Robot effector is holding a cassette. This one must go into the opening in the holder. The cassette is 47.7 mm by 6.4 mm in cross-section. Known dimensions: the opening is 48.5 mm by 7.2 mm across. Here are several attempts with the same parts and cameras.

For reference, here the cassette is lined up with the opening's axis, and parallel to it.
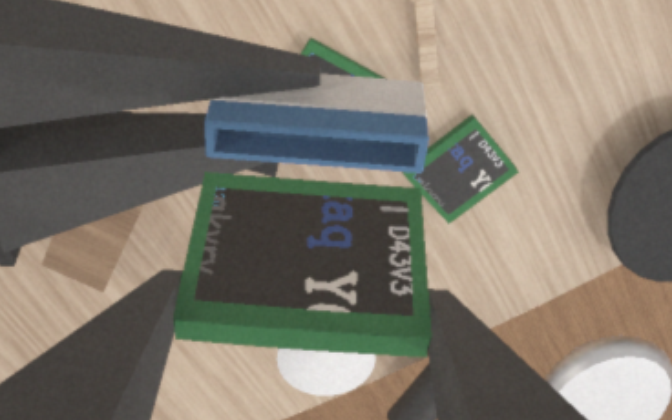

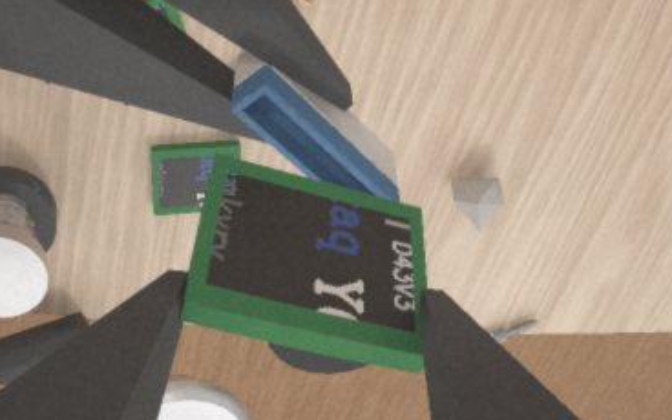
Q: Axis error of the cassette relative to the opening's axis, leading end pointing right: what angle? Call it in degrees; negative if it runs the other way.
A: 3
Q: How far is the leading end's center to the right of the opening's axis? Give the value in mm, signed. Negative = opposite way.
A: -1.1
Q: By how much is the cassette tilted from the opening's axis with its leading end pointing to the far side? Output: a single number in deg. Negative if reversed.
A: 0
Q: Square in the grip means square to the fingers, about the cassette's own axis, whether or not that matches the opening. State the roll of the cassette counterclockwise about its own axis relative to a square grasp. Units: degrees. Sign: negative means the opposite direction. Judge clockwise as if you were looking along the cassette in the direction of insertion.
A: -14
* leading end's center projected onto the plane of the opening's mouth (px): (315, 139)
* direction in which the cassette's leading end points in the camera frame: [0.02, -0.64, 0.77]
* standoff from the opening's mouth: 18.1 mm

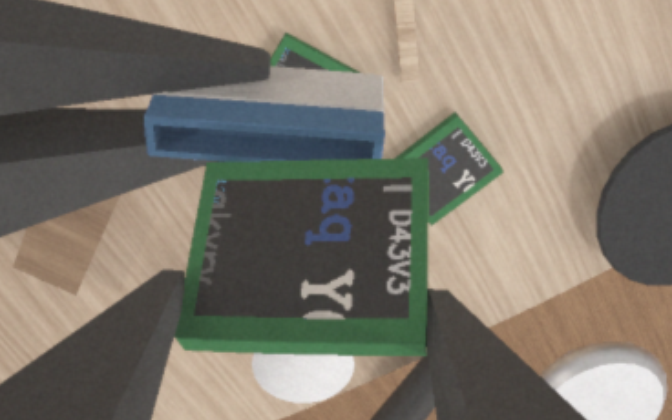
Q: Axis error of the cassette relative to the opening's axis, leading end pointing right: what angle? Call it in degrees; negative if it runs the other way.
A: 1
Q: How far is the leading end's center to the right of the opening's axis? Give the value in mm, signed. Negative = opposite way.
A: 12.2
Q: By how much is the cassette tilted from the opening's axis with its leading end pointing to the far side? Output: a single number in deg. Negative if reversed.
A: -15
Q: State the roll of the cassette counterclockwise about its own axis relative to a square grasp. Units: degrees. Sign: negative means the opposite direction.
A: 11
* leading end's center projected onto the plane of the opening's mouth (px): (318, 153)
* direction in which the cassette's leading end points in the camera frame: [0.06, -0.81, 0.58]
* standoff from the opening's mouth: 5.1 mm

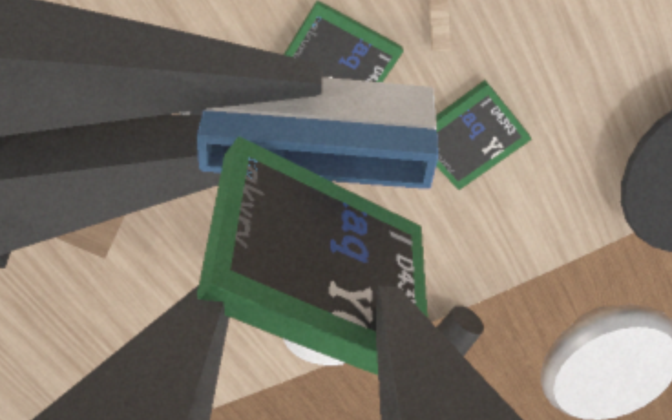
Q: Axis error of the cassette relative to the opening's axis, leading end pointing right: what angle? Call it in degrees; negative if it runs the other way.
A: -1
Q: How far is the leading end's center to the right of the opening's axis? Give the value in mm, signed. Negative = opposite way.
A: 2.7
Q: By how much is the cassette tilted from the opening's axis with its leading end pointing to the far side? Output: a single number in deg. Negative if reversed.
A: 5
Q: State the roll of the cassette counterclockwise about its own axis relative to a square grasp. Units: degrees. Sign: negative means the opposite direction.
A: -28
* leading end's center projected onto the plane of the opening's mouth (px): (327, 181)
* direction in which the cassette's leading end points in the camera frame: [0.02, -0.64, 0.77]
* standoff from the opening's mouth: 3.1 mm

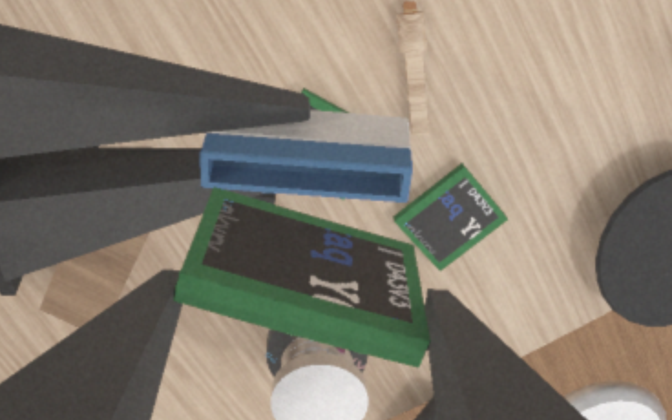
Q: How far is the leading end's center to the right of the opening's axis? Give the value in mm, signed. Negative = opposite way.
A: 2.3
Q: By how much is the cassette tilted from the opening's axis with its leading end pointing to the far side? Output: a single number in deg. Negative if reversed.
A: 16
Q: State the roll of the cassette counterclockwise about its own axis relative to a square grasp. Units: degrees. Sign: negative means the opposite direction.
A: -13
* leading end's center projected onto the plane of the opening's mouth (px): (314, 178)
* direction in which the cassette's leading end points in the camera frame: [0.00, -0.34, 0.94]
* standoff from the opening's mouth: 19.2 mm

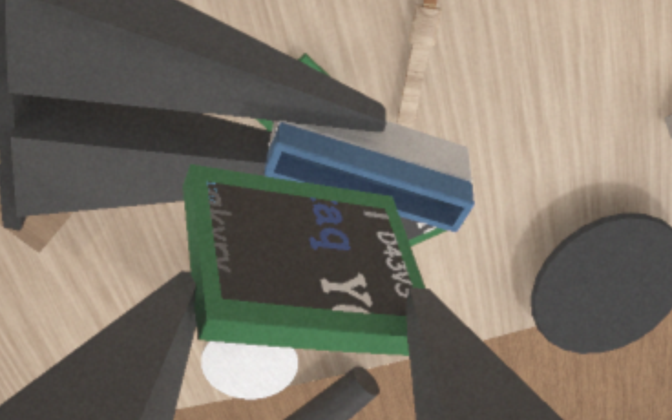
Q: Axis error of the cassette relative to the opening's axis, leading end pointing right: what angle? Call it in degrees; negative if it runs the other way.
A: -15
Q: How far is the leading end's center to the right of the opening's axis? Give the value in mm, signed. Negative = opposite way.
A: -18.5
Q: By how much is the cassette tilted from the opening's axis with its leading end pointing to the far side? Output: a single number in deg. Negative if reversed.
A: -1
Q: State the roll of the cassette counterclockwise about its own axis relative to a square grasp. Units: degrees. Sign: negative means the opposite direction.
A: -17
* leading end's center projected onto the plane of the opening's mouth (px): (298, 142)
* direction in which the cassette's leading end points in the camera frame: [-0.21, -0.64, 0.74]
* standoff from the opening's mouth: 17.3 mm
